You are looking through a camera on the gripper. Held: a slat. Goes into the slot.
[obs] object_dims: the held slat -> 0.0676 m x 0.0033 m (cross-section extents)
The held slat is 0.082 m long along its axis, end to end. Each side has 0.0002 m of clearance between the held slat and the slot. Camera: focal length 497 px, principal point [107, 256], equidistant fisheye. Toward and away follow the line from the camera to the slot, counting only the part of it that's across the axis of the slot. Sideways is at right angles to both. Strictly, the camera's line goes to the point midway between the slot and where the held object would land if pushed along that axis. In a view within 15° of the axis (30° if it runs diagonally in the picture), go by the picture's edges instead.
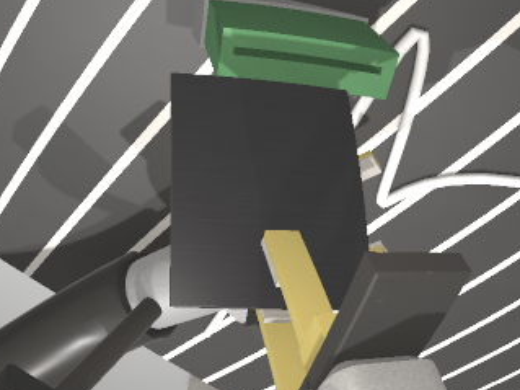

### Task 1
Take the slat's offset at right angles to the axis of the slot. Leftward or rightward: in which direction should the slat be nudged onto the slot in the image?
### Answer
Rightward
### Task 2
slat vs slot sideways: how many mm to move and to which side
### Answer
21.7 mm, right
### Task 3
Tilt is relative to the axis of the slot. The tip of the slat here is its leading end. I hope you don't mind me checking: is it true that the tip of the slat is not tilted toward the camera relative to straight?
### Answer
No
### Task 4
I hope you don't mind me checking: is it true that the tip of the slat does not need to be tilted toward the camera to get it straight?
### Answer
Yes
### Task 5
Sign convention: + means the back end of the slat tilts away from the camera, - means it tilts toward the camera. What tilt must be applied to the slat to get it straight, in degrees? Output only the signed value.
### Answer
-24
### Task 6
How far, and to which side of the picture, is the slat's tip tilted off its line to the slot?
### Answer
20° to the right
